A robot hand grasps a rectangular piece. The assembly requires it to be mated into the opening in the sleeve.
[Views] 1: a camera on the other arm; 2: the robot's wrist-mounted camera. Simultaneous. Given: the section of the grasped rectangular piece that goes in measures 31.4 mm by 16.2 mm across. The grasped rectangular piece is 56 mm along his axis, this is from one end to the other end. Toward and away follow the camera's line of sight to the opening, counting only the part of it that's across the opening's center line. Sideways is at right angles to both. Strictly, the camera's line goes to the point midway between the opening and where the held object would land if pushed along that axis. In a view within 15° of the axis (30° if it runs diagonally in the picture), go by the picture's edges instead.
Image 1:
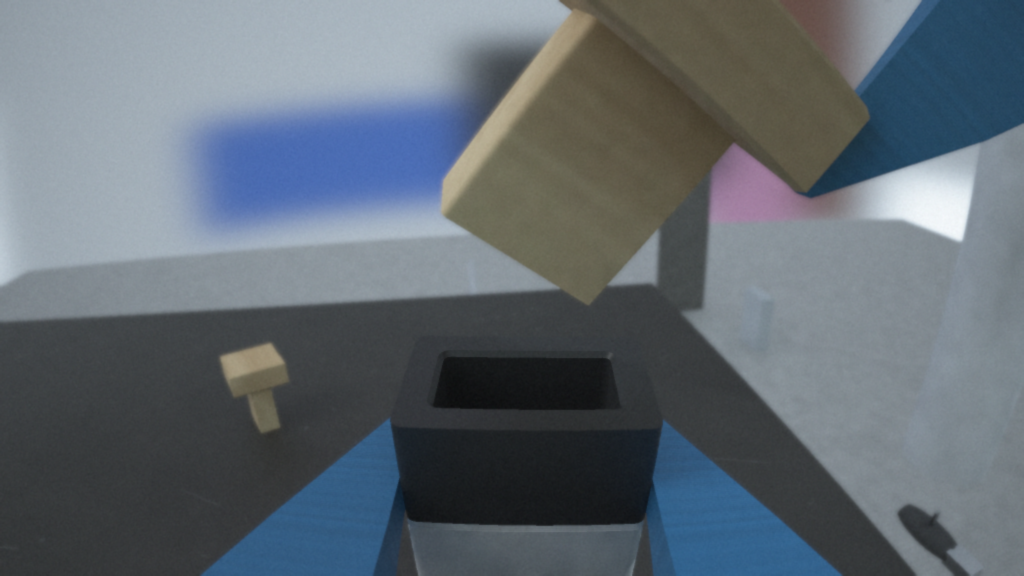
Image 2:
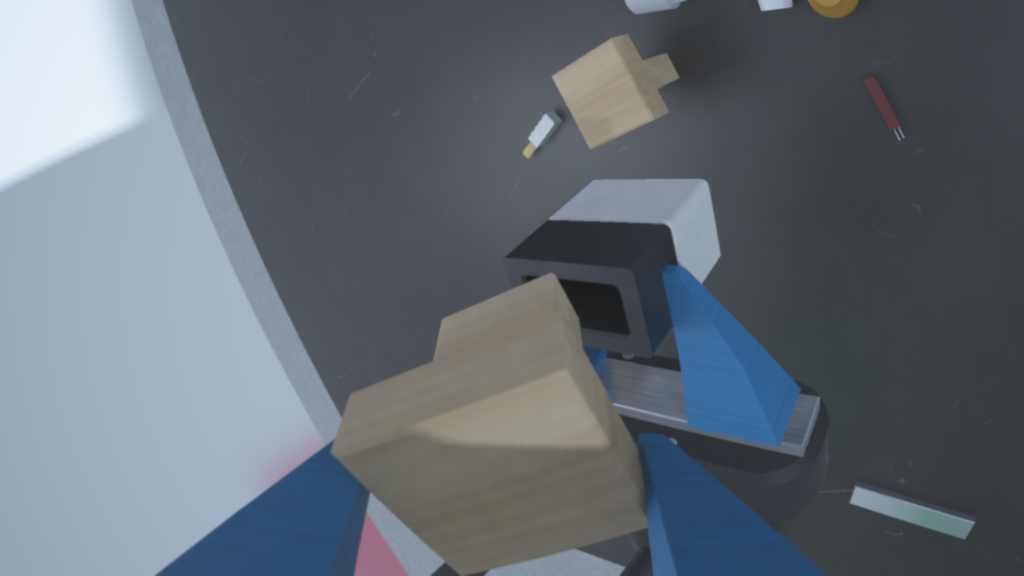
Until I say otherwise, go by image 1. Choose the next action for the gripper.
Tilt the rectangular piece's back end 37 degrees to the left and 2 degrees away from the viewer, pivoting on its tip. Turn it 8 degrees clockwise, as seen from its back end. Shift the rectangular piece 2 mm to the right and 11 mm toward the viewer. Then push it straight in.

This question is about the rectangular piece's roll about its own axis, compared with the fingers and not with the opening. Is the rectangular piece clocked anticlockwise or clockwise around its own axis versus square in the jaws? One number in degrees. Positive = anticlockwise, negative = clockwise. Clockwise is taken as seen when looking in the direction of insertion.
29
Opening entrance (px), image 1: (527, 378)
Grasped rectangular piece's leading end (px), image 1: (515, 241)
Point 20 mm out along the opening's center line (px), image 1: (527, 275)
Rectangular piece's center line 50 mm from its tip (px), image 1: (699, 18)
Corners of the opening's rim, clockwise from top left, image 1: (444, 352), (610, 353), (622, 405), (431, 404)
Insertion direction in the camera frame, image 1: [0.00, 0.91, 0.42]
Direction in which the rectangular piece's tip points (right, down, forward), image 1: [-0.60, 0.71, 0.37]
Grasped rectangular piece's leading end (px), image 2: (510, 320)
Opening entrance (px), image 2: (574, 306)
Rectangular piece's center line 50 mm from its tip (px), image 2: (503, 475)
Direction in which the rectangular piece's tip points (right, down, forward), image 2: [0.02, -0.52, 0.86]
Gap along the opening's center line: 22 mm
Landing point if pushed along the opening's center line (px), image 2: (557, 273)
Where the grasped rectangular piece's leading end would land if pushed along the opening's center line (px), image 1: (516, 346)
